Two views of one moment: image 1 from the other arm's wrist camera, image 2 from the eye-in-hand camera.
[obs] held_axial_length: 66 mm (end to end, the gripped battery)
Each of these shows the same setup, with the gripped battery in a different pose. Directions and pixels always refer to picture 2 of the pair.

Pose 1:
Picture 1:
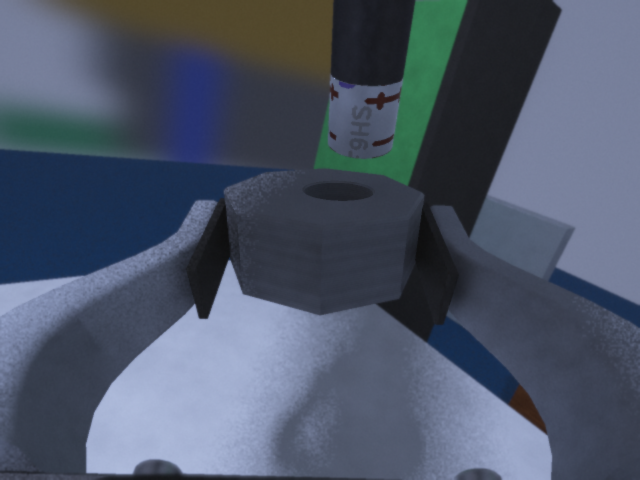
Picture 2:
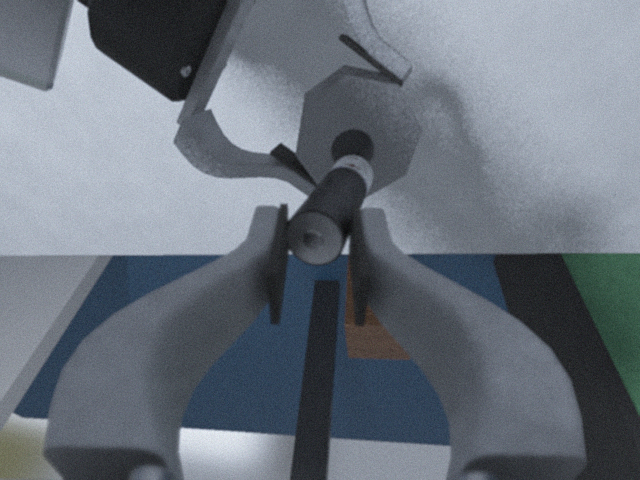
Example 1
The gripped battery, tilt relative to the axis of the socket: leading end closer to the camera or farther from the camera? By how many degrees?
farther, 11°
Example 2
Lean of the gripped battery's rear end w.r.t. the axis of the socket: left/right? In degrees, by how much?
left, 12°
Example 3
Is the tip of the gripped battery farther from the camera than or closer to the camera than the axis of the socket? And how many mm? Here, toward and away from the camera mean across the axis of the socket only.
farther, 6 mm

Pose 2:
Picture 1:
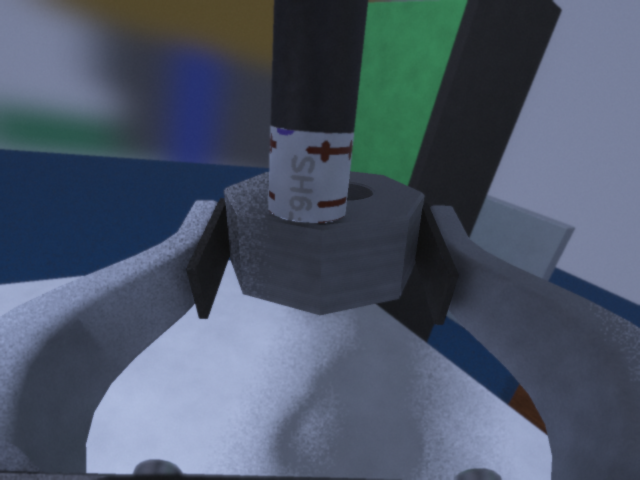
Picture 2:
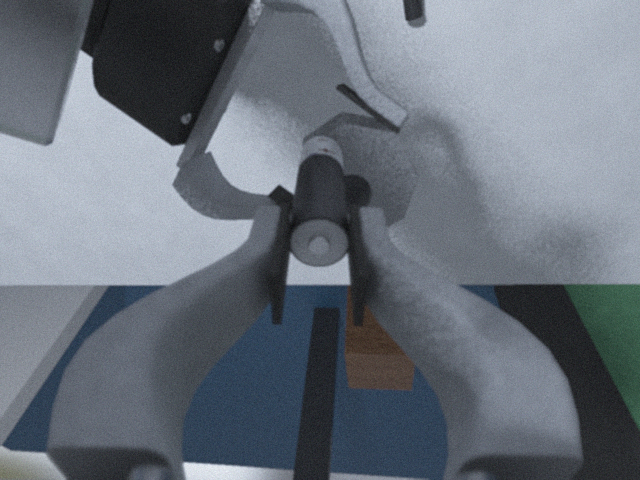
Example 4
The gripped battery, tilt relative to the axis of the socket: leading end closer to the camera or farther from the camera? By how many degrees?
closer, 4°
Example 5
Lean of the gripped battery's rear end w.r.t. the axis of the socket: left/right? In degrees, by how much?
0°
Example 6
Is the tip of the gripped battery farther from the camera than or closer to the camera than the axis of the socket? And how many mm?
closer, 20 mm
